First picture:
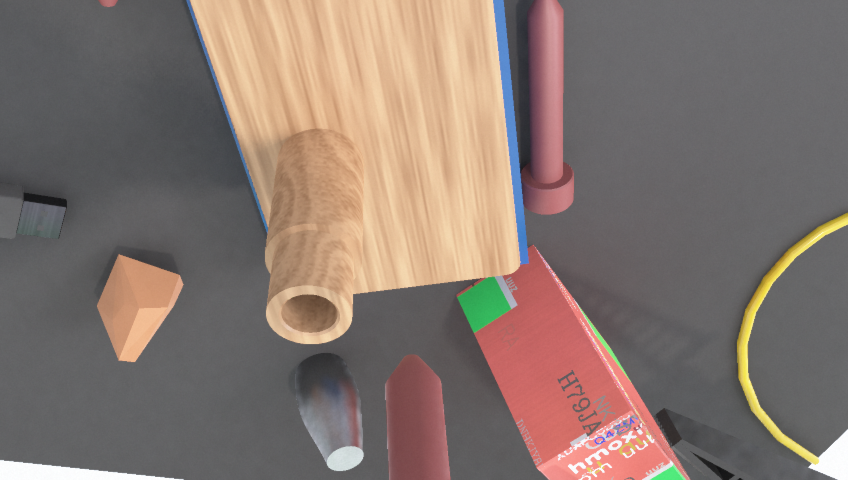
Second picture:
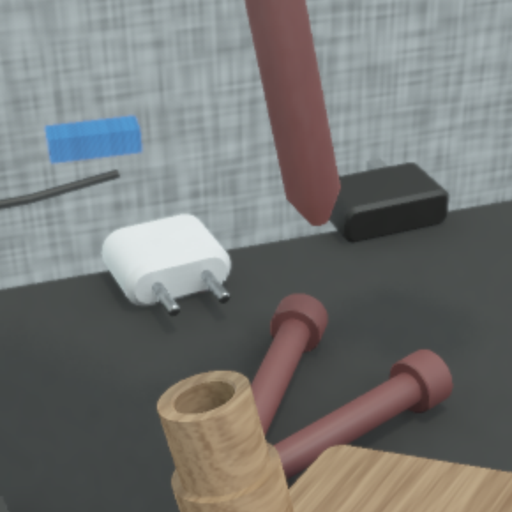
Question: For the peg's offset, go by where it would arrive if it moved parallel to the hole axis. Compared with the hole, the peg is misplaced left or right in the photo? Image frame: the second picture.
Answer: Right
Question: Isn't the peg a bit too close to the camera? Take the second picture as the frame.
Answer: Yes
